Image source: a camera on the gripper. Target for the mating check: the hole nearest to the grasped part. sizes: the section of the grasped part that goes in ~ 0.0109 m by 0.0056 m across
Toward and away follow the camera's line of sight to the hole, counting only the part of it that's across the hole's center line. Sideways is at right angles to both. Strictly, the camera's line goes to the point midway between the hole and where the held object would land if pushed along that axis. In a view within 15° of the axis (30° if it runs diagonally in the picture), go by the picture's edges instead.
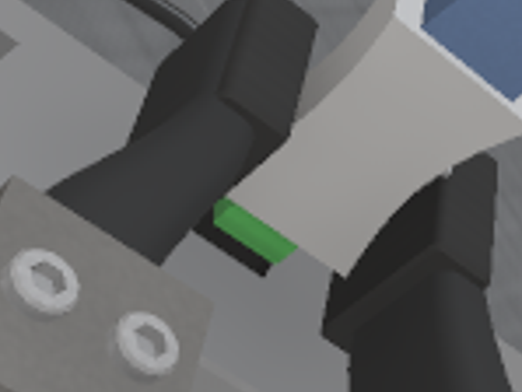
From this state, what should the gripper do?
Shift the grasped part 1.9 mm to the far side. Then push it straight in.
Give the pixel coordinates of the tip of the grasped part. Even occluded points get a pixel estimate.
(248, 227)
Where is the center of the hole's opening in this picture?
(234, 233)
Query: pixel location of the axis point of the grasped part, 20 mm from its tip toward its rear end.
(374, 121)
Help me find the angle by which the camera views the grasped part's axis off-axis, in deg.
53
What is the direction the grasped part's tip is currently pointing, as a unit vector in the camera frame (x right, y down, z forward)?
[-0.72, 0.55, 0.43]
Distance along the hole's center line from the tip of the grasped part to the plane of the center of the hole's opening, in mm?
3.4 mm
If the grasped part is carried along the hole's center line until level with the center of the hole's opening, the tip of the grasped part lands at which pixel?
(228, 244)
